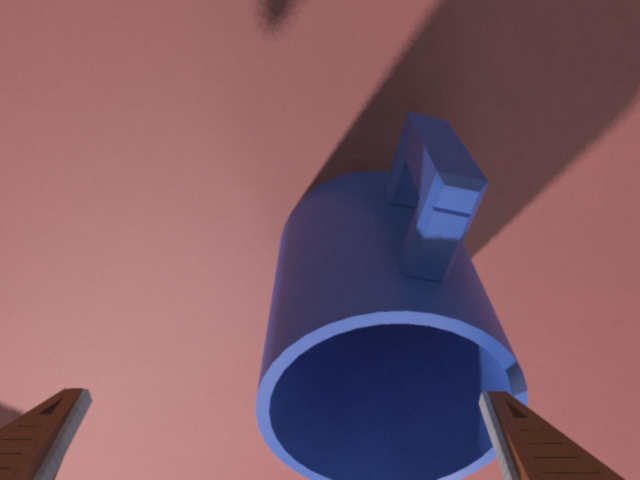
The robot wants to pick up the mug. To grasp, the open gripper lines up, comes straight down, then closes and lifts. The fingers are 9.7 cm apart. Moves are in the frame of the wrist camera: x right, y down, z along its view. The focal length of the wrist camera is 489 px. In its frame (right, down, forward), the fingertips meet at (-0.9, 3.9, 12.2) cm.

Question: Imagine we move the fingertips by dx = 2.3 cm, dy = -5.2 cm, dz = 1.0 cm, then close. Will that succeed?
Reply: Yes

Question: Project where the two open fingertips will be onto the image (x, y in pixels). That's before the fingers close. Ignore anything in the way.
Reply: (193, 192) and (552, 192)

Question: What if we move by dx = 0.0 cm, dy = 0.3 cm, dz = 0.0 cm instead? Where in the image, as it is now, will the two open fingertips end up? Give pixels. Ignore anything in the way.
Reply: (91, 405) and (479, 408)

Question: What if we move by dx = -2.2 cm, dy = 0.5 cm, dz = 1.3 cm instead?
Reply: (32, 398) and (382, 400)
